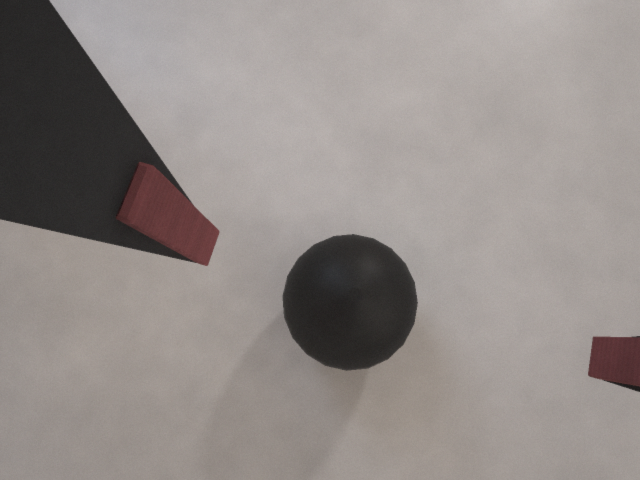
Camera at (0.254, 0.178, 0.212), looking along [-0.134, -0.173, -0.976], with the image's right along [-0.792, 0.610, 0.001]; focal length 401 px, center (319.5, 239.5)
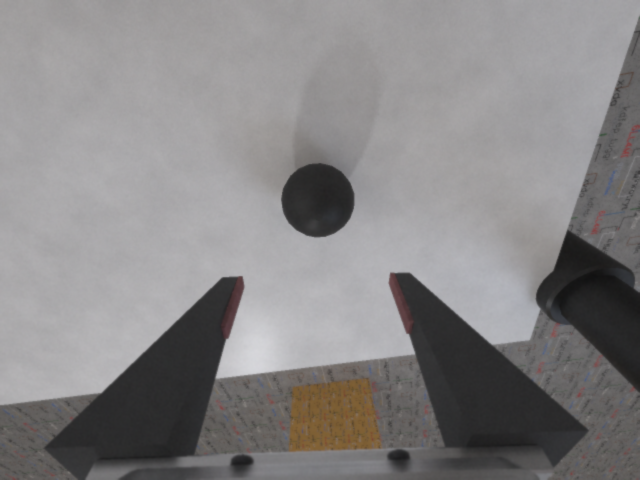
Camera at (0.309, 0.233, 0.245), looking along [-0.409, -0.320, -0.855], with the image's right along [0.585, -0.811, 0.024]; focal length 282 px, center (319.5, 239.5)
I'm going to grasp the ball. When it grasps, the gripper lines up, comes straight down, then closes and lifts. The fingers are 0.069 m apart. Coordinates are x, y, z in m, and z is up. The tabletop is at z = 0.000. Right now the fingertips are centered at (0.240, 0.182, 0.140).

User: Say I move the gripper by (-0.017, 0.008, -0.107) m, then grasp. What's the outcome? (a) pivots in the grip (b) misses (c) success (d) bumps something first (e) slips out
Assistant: d

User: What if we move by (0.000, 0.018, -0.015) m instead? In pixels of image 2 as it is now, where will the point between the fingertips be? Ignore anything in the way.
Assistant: (287, 243)

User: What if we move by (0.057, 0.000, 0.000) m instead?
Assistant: (401, 185)

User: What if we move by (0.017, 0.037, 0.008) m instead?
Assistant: (265, 222)

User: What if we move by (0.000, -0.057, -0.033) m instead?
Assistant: (389, 286)
